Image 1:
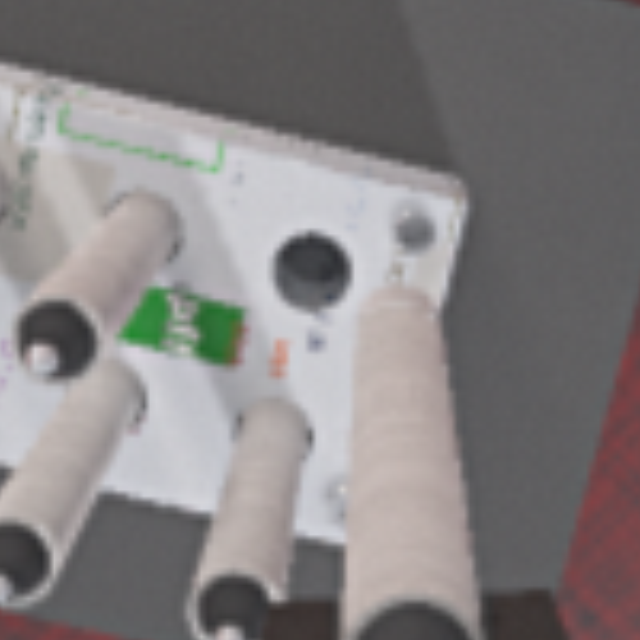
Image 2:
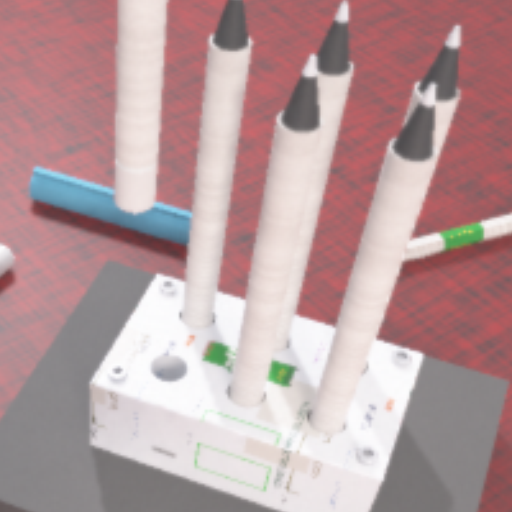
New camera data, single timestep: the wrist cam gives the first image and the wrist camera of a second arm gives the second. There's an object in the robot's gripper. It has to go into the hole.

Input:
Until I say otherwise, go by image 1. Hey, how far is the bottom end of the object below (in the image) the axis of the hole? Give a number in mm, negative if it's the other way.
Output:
-2.4
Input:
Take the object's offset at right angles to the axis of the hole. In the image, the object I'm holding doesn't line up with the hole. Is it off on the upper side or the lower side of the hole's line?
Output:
upper
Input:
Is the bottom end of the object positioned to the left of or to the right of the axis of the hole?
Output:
Right
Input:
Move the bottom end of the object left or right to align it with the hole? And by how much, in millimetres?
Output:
Left, 10.9 mm
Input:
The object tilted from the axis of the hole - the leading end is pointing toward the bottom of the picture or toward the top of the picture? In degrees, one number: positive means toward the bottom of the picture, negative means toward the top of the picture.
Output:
-2
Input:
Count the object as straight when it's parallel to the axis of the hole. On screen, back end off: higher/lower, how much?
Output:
Lower, 2°
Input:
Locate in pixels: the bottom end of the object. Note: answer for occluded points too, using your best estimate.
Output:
x=397, y=323
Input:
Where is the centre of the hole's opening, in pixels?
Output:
x=311, y=272
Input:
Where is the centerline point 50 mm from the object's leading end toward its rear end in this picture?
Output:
x=403, y=444
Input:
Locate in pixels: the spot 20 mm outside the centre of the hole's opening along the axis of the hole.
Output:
x=306, y=297
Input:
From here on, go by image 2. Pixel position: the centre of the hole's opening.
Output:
x=168, y=367
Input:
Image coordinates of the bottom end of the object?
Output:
x=134, y=203
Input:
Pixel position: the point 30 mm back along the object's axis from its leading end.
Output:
x=139, y=71
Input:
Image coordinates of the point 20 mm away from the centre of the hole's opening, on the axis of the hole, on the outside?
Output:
x=173, y=313
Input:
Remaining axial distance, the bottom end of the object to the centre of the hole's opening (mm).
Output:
53.1 mm
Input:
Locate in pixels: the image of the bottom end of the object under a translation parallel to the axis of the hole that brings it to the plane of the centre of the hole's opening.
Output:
x=128, y=369
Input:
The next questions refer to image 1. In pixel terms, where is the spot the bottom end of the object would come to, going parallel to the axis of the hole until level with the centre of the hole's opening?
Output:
x=395, y=253
